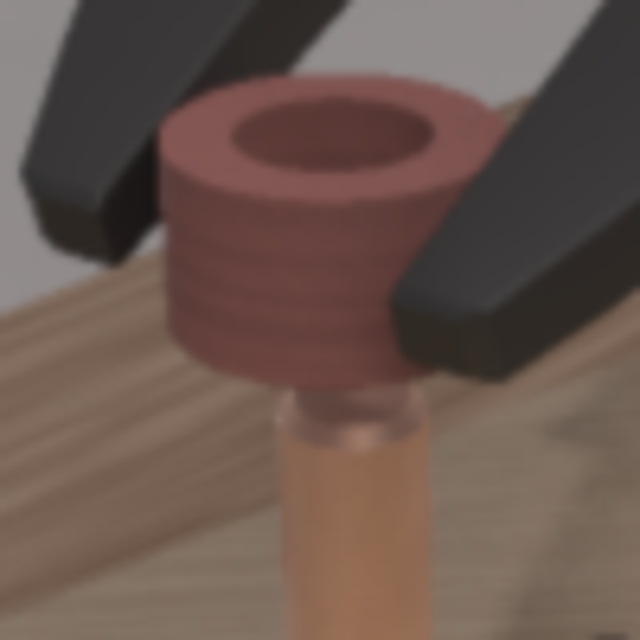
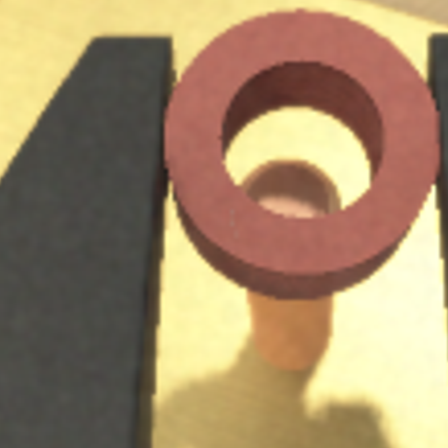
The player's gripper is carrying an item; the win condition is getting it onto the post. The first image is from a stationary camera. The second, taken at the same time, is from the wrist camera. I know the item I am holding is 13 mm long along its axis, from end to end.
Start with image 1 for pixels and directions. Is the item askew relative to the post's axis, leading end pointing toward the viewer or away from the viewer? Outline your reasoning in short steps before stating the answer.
If it were straight, the item would be seen about 60° from end-on
It's seen about 66° from end-on
Its back end leans 66 - 60 = 6° away from the viewer, so its leading end points toward the viewer
Final answer: toward
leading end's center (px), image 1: (335, 320)
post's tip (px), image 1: (352, 395)
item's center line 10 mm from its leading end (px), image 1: (333, 180)
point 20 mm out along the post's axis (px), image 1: (344, 129)
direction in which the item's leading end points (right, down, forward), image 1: [0.02, 0.86, 0.50]
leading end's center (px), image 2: (296, 178)
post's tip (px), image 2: (287, 203)
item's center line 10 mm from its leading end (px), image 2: (301, 148)
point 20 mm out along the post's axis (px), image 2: (284, 123)
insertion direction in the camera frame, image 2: [-0.01, 0.52, 0.85]
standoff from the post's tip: 5.7 mm
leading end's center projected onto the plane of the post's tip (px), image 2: (296, 199)
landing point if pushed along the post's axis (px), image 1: (337, 394)
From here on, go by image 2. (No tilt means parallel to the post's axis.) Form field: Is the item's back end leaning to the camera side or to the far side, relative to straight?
The back end leans 5° to the camera side.
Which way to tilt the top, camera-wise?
Away from the camera.
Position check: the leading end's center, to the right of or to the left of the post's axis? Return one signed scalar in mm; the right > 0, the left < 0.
+0.9
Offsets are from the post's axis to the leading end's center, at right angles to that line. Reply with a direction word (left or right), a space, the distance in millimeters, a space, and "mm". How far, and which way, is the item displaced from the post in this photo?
right 0.9 mm
